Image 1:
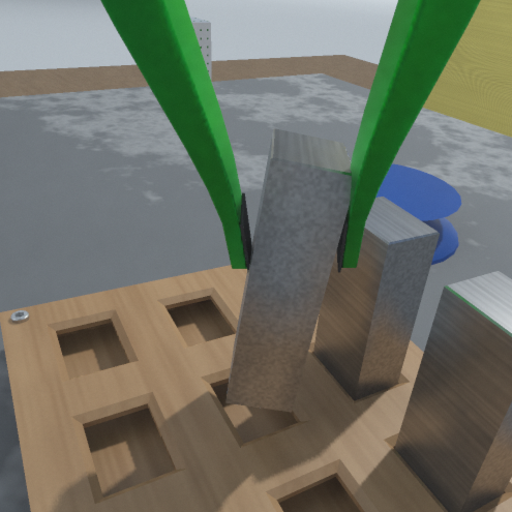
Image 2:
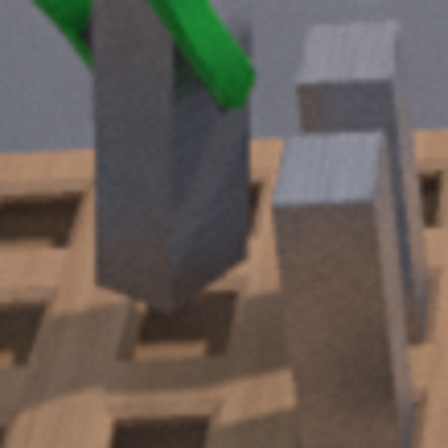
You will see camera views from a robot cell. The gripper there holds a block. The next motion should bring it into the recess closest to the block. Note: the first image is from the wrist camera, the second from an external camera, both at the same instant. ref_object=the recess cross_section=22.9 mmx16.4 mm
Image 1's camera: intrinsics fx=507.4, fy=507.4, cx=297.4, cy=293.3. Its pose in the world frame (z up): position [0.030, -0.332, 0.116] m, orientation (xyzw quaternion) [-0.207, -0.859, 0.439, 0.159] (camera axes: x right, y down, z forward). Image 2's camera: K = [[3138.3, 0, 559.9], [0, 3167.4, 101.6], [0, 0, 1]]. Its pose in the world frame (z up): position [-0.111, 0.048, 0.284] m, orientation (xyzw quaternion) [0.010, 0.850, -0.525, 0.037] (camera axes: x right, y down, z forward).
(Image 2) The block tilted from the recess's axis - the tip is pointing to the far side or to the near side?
Far side
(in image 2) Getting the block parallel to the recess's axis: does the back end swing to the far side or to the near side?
Far side
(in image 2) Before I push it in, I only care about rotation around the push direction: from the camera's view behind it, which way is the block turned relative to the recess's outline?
Clockwise
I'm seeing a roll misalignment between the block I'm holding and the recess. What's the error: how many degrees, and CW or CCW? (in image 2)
29° CW
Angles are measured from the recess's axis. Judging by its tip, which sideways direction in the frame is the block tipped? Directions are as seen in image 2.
Left
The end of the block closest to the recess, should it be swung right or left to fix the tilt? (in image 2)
It should be swung right.
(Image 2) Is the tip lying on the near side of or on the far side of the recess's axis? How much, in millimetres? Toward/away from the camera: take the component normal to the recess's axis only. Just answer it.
Near side, 3.1 mm
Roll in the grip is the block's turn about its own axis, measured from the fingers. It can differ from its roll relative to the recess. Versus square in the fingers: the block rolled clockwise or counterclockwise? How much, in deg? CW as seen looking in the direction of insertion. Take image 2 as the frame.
Counterclockwise, 1°
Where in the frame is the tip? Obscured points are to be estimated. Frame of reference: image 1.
(260, 377)
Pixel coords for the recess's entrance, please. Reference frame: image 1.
(254, 398)
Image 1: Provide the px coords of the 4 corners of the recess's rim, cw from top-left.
(209, 379), (262, 363), (301, 417), (244, 439)
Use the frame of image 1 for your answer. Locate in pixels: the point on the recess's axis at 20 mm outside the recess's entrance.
(257, 341)
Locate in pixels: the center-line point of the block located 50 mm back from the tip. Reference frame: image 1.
(301, 193)
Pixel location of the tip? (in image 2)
(172, 273)
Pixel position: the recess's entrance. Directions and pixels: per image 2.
(183, 317)
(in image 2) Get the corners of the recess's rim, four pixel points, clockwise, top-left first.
(145, 286), (238, 281), (223, 349), (127, 354)
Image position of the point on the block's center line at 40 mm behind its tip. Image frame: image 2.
(173, 61)
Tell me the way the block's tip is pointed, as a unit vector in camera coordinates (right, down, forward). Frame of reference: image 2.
[-0.06, 0.89, 0.45]
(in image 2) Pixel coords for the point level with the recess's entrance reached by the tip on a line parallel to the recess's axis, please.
(180, 327)
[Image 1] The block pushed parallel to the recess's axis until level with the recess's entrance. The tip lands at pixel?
(258, 406)
